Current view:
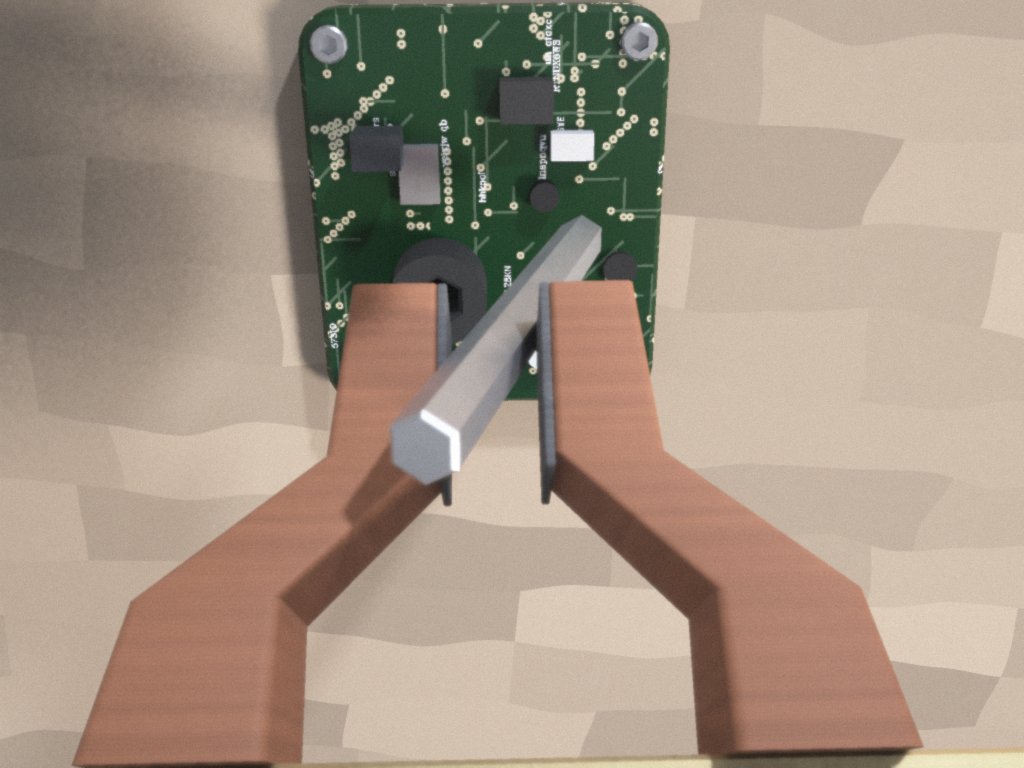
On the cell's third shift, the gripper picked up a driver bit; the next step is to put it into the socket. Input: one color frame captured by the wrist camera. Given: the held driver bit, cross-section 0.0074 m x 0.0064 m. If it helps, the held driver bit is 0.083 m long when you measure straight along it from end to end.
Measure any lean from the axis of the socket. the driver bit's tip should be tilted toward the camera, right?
yes
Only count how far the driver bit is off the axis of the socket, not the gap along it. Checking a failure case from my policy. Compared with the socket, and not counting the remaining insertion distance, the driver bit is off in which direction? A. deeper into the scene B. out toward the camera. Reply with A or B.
B
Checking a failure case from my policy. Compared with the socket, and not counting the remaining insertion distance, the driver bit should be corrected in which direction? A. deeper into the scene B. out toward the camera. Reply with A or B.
A
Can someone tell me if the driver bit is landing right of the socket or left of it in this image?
It's landing right of it.
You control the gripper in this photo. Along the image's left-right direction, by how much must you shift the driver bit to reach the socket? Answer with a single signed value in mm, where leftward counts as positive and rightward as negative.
+24.7 mm
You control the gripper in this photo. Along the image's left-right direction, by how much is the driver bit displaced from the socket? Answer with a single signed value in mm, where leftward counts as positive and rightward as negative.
-24.7 mm
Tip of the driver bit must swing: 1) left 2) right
1
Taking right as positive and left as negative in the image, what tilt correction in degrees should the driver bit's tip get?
-14.4°
